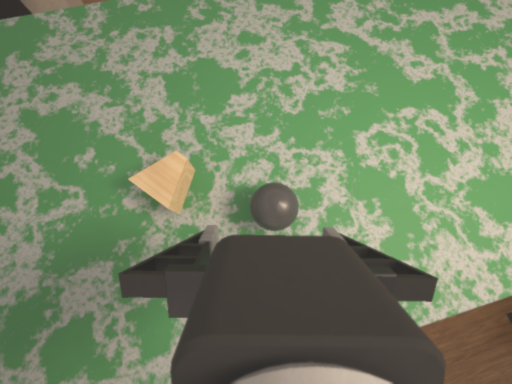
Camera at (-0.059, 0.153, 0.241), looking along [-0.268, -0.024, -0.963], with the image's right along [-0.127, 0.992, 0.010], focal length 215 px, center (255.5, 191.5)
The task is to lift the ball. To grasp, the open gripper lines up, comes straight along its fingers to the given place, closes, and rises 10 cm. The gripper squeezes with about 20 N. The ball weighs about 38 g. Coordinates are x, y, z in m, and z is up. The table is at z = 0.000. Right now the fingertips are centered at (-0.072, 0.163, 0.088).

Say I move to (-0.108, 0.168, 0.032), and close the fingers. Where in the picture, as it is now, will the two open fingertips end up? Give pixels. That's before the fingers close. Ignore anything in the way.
(238, 202) and (310, 204)

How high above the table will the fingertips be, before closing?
0.032 m

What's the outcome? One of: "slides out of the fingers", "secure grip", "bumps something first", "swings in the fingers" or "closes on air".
secure grip

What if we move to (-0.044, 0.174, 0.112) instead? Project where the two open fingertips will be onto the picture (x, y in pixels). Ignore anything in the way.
(222, 285) and (352, 287)

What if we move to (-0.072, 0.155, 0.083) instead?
(209, 233) and (308, 234)

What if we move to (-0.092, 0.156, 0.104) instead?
(209, 200) and (319, 202)

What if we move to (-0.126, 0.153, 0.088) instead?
(217, 161) and (311, 163)

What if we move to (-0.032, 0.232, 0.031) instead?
(297, 294) and (377, 296)

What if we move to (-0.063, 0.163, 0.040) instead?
(225, 248) and (305, 249)

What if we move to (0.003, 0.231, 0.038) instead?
(294, 341) and (382, 342)
